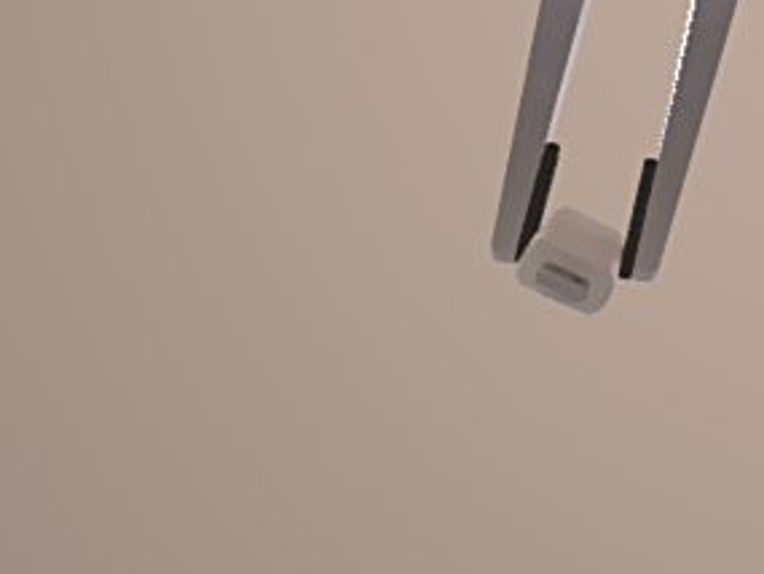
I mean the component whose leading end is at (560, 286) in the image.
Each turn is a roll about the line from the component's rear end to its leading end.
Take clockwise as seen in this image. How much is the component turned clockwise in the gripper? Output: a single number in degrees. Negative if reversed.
17
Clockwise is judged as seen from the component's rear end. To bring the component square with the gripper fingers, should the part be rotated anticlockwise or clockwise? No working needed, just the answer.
Clockwise
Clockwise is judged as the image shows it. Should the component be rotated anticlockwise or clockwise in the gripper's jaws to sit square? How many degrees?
Anticlockwise, 17°
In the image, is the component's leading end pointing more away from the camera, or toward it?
Toward
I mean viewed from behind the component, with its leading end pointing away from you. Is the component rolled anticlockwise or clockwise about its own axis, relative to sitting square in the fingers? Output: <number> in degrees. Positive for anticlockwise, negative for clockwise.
17
